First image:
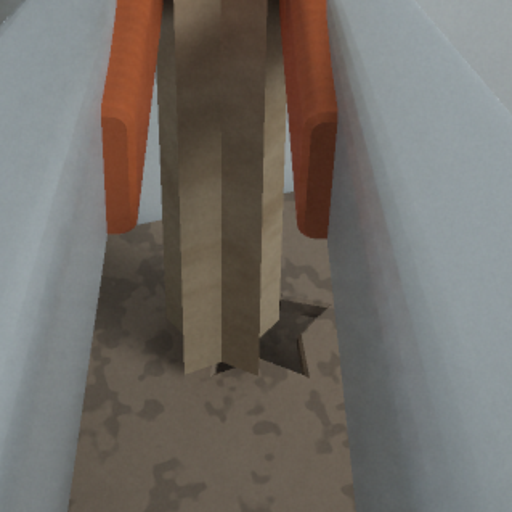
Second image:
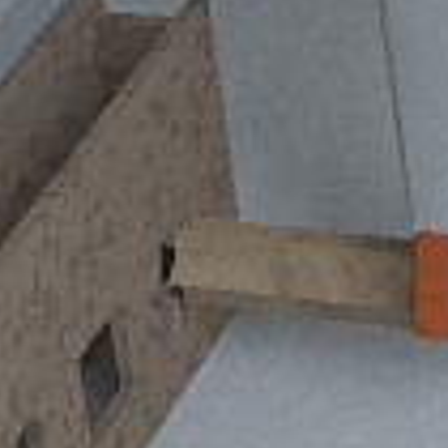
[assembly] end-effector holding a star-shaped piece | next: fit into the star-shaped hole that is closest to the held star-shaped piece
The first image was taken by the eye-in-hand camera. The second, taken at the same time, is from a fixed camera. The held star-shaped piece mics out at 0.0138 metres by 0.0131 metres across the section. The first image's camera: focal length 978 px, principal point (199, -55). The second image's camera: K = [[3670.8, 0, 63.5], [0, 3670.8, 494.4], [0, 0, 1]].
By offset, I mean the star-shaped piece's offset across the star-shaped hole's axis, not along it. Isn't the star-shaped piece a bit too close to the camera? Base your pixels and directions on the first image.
Yes

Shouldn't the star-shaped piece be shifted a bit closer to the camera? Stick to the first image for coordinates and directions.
No

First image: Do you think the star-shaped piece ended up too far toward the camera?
Yes

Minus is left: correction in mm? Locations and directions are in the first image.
4.4 mm
